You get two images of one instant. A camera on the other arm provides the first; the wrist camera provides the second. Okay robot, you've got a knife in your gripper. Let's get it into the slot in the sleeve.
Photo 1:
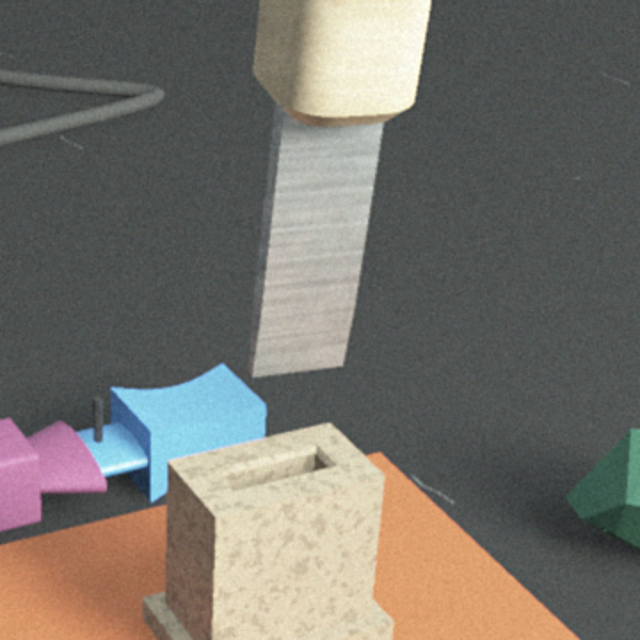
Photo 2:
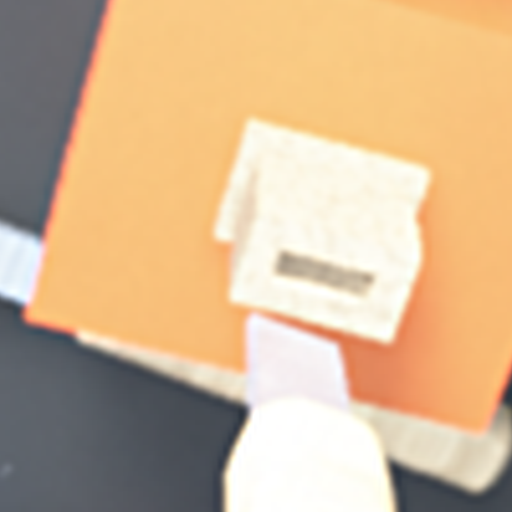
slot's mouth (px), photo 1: (276, 467)
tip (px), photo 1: (296, 368)
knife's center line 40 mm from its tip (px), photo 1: (343, 10)
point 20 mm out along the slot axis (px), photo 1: (285, 302)
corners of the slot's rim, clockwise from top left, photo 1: (220, 471), (315, 448), (331, 464), (235, 487)
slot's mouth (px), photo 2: (325, 278)
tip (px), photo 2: (292, 333)
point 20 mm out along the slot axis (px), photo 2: (330, 363)
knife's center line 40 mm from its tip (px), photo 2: (309, 506)
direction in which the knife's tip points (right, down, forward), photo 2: [-0.05, -0.29, 0.96]
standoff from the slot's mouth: 10.2 mm
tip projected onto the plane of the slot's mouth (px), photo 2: (291, 291)
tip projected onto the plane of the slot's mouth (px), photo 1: (290, 448)
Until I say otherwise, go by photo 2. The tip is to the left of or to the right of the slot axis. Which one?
left
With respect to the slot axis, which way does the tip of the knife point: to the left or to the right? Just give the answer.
left
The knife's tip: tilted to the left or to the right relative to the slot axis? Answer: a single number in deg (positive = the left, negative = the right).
2
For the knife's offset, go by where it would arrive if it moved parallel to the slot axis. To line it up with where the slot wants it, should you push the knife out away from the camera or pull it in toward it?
Pull in
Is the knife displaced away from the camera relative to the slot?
Yes
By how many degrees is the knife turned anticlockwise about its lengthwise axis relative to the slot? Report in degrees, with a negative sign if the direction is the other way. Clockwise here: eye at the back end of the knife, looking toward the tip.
-6
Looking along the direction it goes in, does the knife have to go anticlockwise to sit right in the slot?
Yes
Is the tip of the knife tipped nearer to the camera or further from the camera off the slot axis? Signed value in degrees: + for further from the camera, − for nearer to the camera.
6
